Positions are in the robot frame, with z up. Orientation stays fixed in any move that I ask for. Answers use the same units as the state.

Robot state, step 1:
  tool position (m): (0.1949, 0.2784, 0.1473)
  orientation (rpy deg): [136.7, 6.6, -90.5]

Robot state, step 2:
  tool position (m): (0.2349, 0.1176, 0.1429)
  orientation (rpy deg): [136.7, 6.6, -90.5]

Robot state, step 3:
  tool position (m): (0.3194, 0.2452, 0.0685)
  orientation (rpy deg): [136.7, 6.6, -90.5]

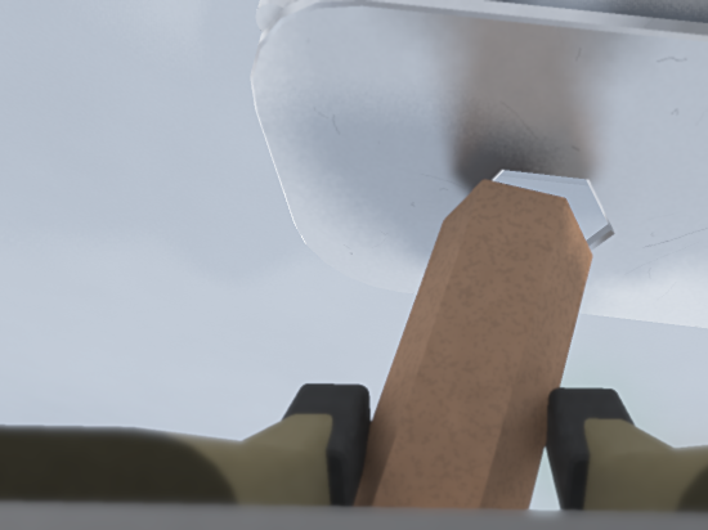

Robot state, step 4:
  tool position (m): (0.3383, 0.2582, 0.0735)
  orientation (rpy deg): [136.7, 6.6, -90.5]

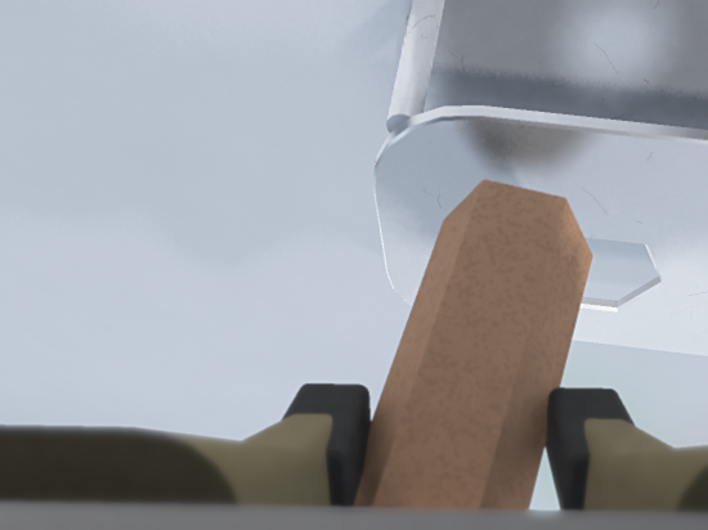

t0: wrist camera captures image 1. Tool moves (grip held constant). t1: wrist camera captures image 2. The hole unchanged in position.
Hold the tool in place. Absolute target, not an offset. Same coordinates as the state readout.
(0.3383, 0.2582, 0.0735)
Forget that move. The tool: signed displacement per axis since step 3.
(0.0189, 0.0130, 0.0050)
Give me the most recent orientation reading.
[136.7, 6.6, -90.5]
